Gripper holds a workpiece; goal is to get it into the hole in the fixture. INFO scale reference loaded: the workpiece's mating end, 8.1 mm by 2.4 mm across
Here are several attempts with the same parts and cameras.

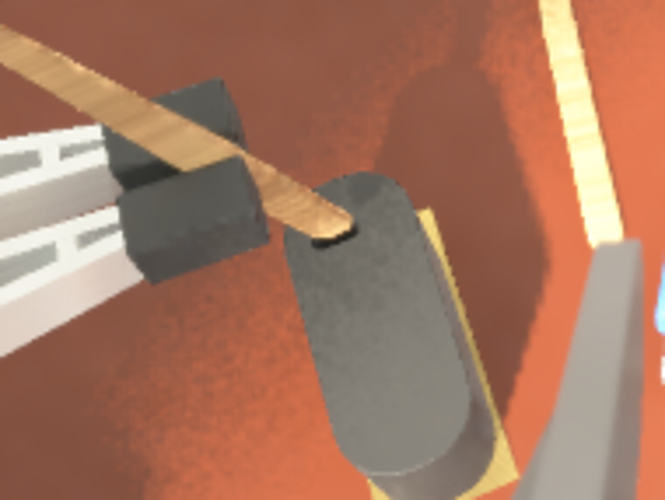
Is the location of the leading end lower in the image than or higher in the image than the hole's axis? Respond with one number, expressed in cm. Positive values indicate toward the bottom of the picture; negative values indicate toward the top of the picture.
0.21
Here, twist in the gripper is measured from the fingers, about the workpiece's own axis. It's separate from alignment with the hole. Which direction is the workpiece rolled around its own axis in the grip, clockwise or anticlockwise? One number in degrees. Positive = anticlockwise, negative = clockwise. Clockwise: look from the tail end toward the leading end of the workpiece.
-0.4
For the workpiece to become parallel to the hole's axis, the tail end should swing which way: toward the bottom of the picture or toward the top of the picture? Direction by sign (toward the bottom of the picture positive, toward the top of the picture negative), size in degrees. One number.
-8.2
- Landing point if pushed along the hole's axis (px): [349, 245]

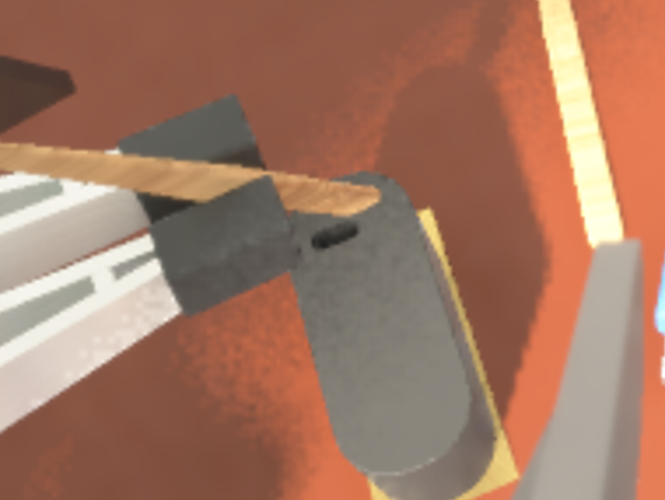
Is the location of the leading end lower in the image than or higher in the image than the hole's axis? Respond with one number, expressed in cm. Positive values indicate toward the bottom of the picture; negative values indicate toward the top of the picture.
-0.33
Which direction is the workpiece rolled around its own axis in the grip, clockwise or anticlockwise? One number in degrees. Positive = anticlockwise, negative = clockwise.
-6.1
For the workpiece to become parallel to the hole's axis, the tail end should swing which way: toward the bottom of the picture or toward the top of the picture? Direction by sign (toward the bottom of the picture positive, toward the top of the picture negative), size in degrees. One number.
-17.3
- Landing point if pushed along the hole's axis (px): [377, 218]

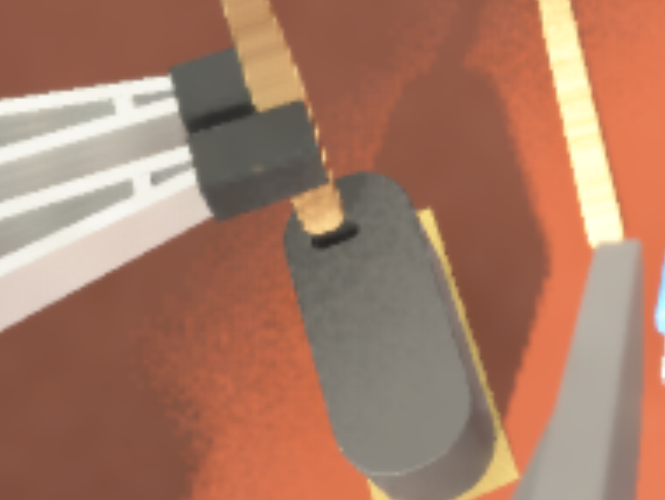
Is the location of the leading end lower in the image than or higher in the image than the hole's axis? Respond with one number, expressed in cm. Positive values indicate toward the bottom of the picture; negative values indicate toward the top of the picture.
-0.10
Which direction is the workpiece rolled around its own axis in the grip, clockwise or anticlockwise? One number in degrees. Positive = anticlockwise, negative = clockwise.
0.0
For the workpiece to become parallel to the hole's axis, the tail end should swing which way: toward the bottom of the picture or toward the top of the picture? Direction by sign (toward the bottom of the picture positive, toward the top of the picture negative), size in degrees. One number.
2.1
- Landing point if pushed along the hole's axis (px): [328, 230]

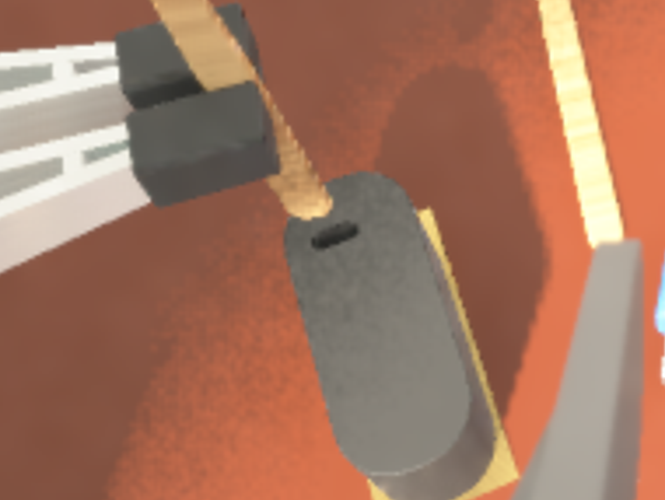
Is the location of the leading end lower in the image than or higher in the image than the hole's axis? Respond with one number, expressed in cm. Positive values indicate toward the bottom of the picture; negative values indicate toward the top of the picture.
0.25
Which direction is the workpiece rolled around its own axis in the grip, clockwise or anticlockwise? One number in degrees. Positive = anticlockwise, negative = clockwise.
-9.9
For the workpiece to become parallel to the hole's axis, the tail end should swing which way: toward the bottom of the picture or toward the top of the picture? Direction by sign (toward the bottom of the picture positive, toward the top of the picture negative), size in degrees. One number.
0.9
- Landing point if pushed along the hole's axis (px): [338, 247]
